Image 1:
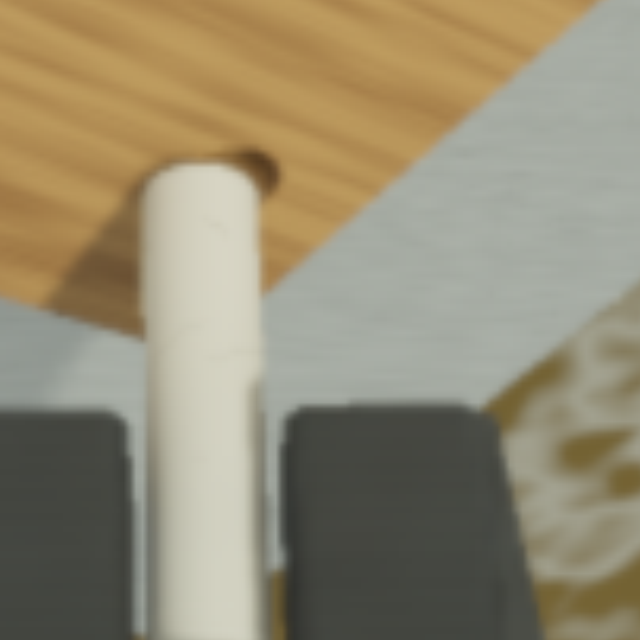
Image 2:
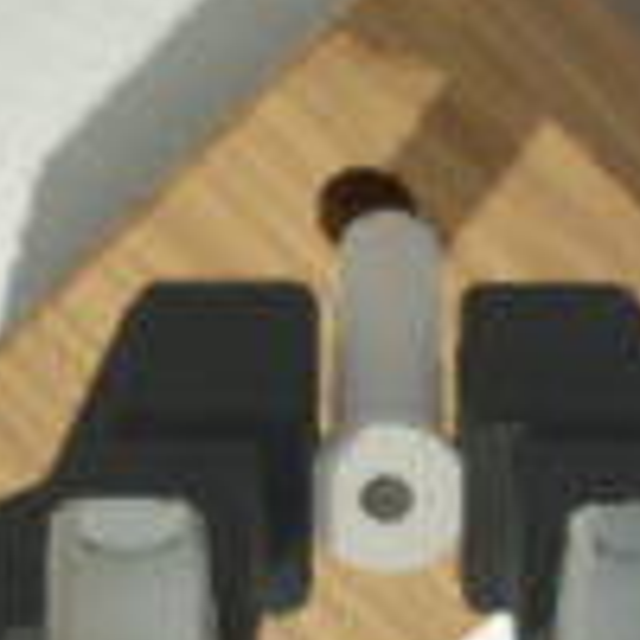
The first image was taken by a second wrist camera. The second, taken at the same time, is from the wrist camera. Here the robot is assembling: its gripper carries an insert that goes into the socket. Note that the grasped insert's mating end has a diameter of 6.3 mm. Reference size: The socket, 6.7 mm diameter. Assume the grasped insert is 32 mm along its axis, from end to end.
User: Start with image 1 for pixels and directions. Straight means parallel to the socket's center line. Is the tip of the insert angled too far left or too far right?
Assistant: Too far right

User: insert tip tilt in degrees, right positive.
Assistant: 14

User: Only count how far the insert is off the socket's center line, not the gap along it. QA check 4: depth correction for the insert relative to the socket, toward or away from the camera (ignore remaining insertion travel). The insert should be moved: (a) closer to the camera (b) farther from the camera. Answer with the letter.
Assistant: b

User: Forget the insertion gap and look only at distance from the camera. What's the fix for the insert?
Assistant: Move it away from the camera.

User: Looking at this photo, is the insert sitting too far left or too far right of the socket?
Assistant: It's sitting too far left.
